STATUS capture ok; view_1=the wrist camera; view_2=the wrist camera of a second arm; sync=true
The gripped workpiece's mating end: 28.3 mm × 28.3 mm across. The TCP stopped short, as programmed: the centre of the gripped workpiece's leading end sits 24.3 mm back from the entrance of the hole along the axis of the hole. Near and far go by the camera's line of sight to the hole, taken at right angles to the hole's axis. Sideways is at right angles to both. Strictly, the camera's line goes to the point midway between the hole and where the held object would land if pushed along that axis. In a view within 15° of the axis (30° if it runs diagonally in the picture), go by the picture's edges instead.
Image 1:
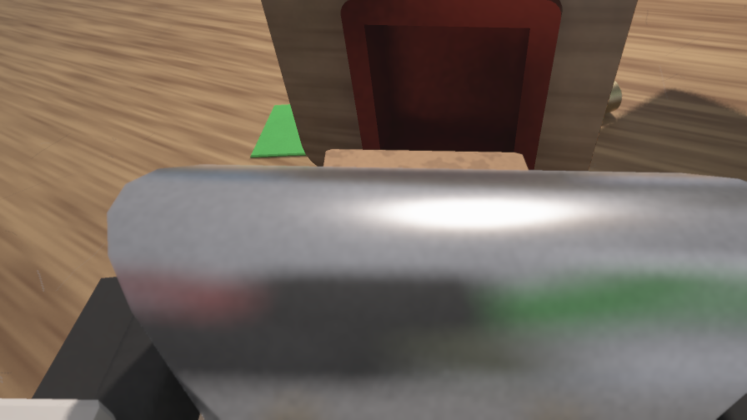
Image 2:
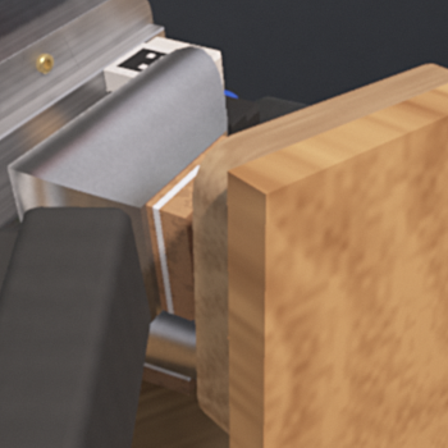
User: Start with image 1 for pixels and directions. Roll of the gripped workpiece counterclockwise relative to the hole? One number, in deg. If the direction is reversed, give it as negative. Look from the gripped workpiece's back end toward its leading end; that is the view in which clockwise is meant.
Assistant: -7
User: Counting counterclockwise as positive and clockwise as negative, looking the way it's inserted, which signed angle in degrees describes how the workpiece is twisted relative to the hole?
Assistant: -7°
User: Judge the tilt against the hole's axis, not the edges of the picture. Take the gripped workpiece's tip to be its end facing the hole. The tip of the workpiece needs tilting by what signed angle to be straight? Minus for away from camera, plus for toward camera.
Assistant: +6°
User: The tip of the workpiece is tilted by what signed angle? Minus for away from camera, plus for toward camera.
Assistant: -6°
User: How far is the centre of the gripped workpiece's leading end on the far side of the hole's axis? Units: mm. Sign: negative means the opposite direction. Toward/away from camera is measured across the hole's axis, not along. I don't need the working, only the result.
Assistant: 7
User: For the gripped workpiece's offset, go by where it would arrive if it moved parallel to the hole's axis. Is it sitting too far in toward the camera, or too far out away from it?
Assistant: Too far out away from it
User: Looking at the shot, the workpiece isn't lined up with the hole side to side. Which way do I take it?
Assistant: Left
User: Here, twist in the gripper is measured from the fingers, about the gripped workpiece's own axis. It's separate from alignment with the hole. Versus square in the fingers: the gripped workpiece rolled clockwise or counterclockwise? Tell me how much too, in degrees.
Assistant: 0°
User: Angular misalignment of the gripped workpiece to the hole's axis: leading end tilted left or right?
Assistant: left
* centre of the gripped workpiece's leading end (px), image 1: [415, 215]
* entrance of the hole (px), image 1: [442, 100]
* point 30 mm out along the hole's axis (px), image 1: [397, 204]
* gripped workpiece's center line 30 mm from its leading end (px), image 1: [430, 394]
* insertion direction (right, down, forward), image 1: [0.33, -0.68, 0.66]
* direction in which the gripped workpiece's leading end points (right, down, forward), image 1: [0.01, -0.69, 0.72]
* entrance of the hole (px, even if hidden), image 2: [307, 249]
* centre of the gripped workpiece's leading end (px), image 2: [227, 232]
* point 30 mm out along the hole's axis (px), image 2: [214, 190]
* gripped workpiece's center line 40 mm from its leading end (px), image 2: [85, 185]
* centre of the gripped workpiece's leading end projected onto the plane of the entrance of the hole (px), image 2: [302, 283]
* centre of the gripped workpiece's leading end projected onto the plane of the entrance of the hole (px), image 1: [447, 133]
